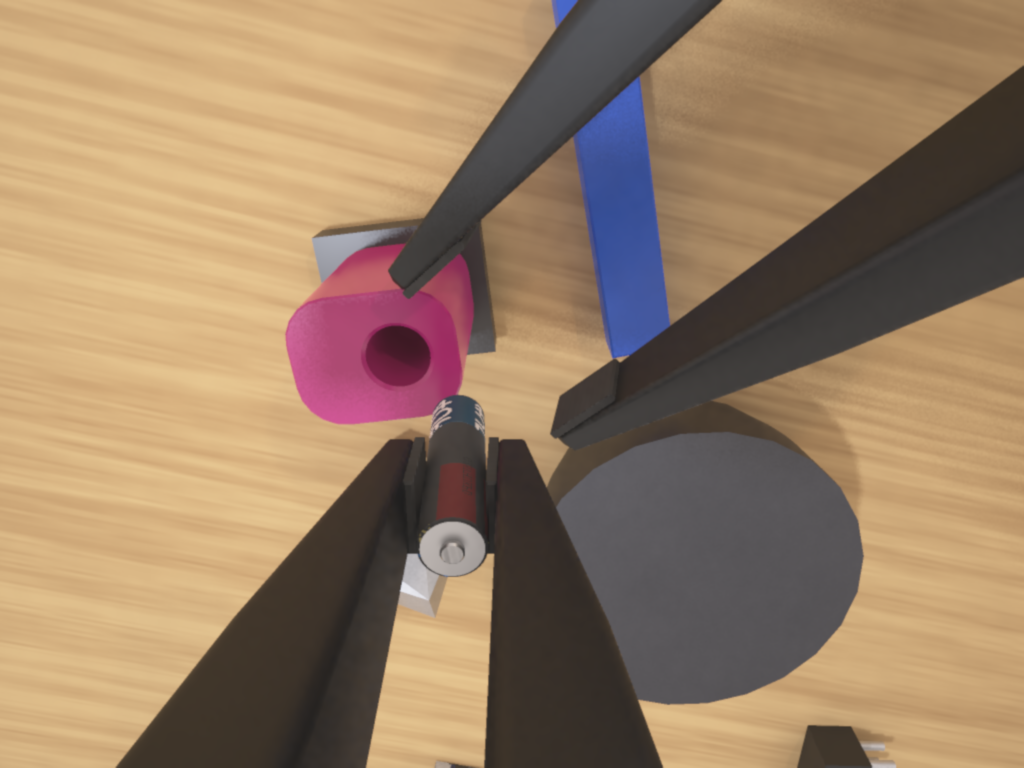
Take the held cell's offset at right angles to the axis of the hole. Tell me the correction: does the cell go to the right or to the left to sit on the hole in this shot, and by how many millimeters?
To the left, 15 millimeters
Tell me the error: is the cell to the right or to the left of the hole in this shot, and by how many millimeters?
To the right, 15 millimeters
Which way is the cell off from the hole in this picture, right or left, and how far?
Right, 15 mm
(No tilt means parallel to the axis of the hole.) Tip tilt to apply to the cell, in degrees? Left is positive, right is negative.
-3°
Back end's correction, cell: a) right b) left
b
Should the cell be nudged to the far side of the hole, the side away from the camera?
No
